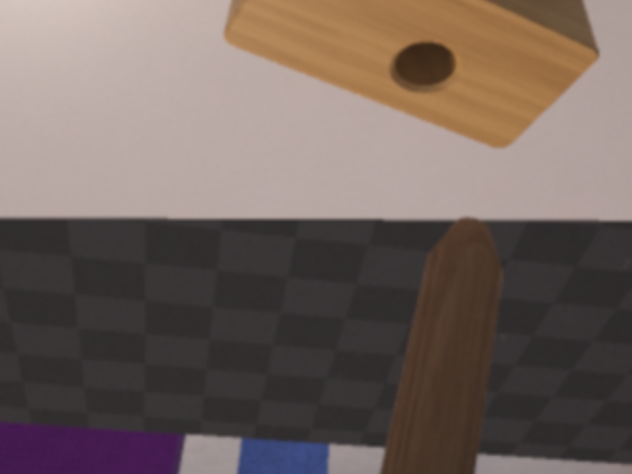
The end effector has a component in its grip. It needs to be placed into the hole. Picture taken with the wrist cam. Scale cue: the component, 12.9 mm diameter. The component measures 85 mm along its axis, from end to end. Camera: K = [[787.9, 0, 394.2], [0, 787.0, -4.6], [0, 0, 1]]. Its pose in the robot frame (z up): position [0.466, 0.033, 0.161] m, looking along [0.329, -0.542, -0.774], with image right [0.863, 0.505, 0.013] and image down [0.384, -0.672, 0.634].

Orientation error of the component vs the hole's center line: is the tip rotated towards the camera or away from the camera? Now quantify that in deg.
towards, 3°
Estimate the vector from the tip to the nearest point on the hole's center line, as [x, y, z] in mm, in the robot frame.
[-4.5, -4.7, 0.0]
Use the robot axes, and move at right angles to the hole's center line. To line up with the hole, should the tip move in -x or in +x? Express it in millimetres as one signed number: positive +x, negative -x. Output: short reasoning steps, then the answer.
Move right ≈ -6.4 mm, along [0.81, 0.59, 0.00]
Move away from the camera ≈ 1.2 mm, along [0.59, -0.81, 0.00]
x: -6.4 × 0.81 + 1.2 × 0.59 = -4.5 mm
Final answer: -4.5
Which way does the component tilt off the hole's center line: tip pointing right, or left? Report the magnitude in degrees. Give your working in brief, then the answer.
Tip at (472,226)
30 mm back along its center line: (439,405)
If it were straight, that would be at (490,405)
The difference has a component of 51.0 px left
At about 6.9 px/mm, that's 51.0 / 6.9 = 7.4 mm
Its back end leans asin(7.4 / 30) = 14° that way, so its tip points right
Final answer: right, 14°
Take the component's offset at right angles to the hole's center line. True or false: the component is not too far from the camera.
True
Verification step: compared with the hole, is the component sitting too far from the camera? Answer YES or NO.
NO
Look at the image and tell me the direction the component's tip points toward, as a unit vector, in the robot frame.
[0.17, 0.18, -0.97]
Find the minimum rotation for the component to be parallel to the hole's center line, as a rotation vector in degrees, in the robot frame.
[-11, 10, 0]
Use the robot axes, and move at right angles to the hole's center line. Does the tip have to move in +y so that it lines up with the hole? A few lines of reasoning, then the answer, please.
Move right ≈ -6.4 mm, along [0.81, 0.59, 0.00]
Move away from the camera ≈ 1.2 mm, along [0.59, -0.81, 0.00]
y: -6.4 × 0.59 + 1.2 × -0.81 = -4.7 mm
Final answer: no
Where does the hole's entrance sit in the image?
(425,68)
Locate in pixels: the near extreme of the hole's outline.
(423,45)
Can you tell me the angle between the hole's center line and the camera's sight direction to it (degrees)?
45°
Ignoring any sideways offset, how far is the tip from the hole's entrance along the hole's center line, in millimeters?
40.9 mm
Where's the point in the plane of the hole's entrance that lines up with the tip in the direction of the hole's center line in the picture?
(455,61)
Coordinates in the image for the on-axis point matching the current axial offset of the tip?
(435,233)
